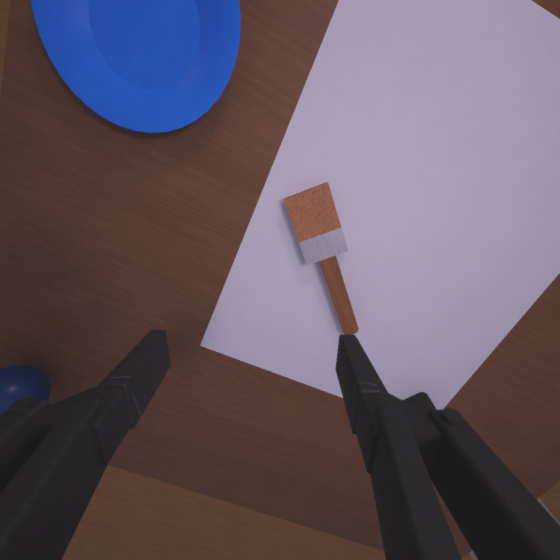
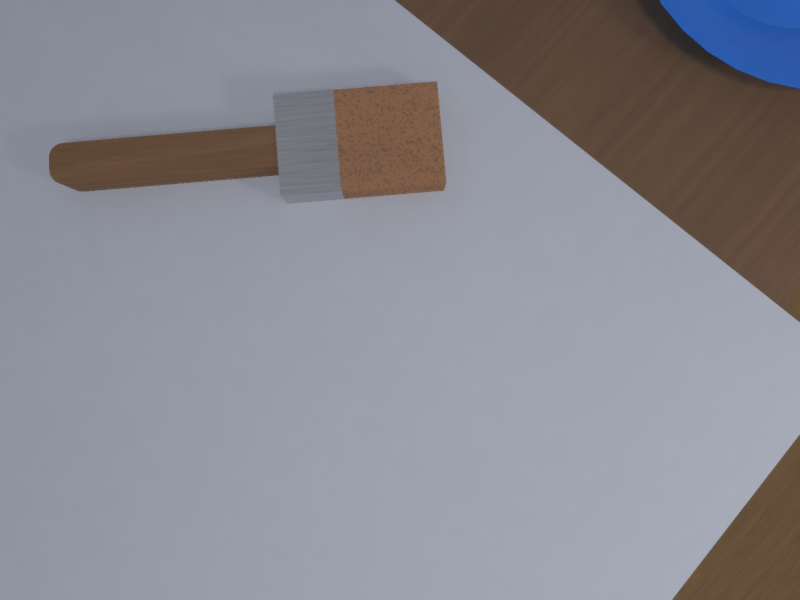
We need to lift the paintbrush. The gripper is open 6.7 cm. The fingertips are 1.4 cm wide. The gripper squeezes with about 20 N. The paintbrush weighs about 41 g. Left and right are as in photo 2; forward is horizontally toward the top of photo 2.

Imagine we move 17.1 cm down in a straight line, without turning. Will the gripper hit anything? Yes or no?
No
